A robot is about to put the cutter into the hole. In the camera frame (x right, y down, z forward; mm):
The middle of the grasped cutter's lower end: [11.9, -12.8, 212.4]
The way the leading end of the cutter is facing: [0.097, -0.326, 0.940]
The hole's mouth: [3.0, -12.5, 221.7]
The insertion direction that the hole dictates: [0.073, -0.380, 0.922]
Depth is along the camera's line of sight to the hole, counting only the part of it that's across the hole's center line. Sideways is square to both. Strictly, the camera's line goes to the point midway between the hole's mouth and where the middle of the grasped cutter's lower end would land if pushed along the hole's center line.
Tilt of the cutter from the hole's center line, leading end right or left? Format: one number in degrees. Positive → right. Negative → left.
2
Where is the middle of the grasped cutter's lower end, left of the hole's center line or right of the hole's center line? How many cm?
Right, 0.91 cm
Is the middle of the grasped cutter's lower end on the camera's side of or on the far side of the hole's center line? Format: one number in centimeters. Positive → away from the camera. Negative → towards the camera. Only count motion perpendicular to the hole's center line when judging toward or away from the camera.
-0.48
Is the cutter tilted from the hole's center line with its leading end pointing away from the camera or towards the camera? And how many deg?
Away, 3 degrees
